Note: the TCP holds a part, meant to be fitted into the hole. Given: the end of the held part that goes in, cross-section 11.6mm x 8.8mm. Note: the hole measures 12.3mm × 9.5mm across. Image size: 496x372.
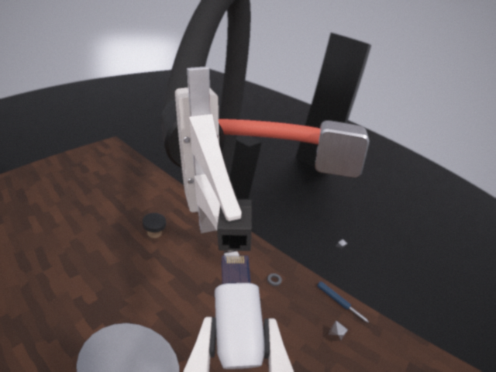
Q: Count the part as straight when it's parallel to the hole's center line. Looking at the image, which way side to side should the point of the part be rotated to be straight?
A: Right
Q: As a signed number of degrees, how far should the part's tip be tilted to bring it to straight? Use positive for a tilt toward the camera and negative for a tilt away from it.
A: -14°
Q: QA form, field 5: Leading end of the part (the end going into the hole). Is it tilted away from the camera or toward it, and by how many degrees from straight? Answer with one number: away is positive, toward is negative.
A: -14°
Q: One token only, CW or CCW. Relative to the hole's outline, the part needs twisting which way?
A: CCW
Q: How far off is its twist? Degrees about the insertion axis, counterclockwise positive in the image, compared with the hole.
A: -6
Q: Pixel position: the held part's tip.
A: (234, 258)
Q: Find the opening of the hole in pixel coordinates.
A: (234, 240)
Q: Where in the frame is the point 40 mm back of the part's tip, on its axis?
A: (240, 346)
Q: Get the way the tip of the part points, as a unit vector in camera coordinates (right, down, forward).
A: [-0.08, -0.74, 0.67]
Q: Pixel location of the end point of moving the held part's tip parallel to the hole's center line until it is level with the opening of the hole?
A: (235, 238)
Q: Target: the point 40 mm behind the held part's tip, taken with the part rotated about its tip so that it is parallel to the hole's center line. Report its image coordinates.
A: (230, 339)
